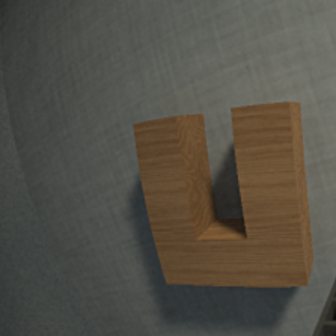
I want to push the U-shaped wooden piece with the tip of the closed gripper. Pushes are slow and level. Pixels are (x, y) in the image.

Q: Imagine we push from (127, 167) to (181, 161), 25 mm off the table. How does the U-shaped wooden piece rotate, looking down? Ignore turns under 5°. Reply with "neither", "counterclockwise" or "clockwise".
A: clockwise
